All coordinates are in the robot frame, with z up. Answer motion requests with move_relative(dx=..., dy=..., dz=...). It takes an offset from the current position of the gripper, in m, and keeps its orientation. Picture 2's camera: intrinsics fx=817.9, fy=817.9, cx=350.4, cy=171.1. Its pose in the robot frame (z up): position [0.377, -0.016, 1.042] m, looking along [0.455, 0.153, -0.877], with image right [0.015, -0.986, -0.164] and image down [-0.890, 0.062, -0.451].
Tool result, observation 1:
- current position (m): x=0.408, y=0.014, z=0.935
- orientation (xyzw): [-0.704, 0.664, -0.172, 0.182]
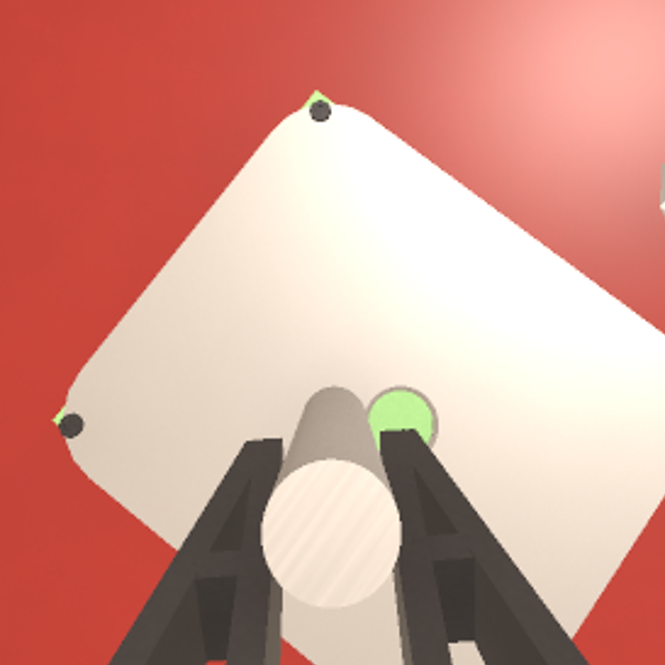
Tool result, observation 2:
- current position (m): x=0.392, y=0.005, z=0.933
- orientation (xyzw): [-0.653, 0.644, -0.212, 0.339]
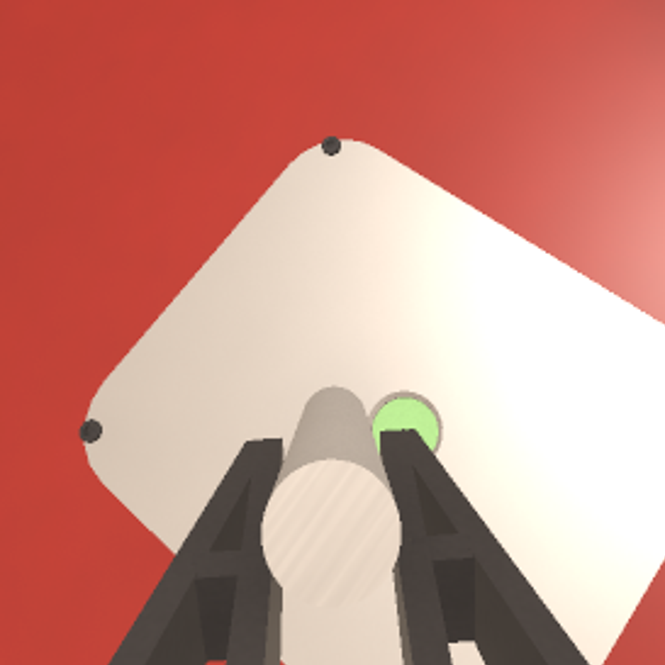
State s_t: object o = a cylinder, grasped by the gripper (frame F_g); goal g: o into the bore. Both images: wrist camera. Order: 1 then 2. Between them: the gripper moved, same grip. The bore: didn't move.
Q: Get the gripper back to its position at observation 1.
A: move_relative(dx=0.016, dy=0.009, dz=0.002)

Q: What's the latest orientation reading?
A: [-0.653, 0.644, -0.212, 0.339]
